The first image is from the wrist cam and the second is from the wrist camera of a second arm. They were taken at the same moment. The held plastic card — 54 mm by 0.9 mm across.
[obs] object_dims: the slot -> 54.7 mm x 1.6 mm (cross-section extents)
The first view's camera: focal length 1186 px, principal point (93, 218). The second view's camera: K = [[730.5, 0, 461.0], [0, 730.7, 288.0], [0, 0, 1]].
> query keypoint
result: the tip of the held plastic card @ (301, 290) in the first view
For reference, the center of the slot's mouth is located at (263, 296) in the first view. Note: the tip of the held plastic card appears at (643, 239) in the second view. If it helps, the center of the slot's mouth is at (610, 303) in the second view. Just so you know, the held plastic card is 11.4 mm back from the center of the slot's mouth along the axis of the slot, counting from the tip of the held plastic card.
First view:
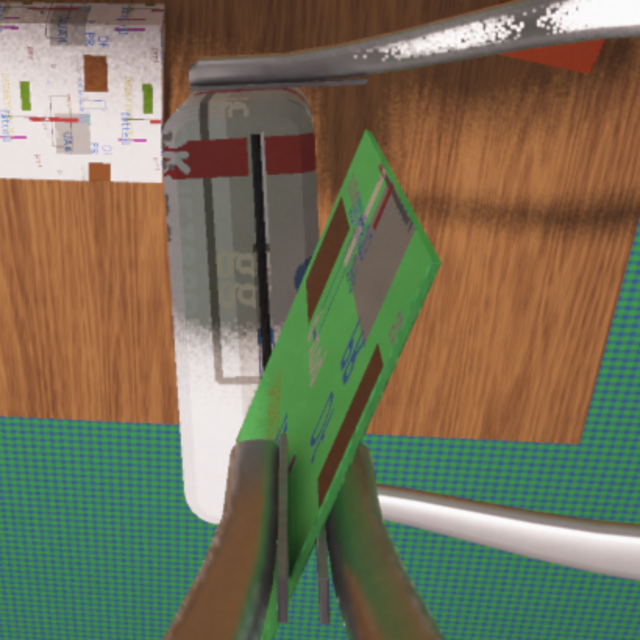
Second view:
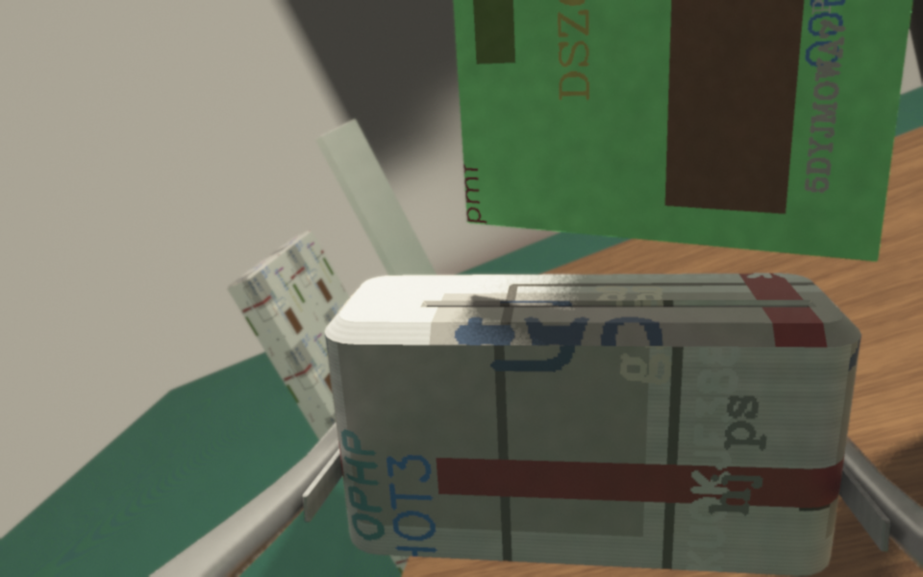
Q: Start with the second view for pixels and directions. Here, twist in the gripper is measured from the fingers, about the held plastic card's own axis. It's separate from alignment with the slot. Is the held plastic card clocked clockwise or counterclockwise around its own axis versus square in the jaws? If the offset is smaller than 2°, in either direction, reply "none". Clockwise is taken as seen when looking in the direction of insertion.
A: clockwise
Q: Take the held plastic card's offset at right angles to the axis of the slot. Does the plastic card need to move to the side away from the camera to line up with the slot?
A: Yes
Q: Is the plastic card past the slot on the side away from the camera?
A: No
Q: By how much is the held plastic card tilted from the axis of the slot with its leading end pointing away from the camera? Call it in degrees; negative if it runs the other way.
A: 0
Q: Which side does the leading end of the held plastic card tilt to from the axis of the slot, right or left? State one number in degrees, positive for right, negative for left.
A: +1
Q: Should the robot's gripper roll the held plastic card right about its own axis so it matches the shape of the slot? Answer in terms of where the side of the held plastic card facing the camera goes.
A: yes
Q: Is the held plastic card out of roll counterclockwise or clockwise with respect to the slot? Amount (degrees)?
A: 24° clockwise
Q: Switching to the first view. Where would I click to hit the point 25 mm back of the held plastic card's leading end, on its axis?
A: (303, 336)
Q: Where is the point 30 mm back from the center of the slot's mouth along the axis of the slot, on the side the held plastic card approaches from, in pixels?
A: (259, 348)
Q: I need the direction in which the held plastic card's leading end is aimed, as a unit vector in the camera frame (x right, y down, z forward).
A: [0.16, -0.20, 0.97]
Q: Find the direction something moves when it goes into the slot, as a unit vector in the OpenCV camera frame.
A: [0.16, -0.19, 0.97]
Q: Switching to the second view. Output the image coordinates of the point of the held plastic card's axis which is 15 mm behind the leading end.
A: (645, 123)
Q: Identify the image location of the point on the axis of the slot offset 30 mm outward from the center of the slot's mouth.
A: (613, 90)
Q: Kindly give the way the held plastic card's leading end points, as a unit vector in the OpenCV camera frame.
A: [0.06, 0.94, 0.33]
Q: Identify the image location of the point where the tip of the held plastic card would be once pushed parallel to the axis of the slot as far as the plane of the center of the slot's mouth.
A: (640, 319)
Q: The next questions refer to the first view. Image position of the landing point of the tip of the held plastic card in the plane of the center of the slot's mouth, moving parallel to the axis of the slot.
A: (300, 273)
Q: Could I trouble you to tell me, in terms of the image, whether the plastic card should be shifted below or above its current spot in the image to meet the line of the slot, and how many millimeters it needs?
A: Below, 4.2 mm
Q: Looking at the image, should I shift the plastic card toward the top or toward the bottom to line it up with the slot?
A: Shift it toward the bottom of the image.
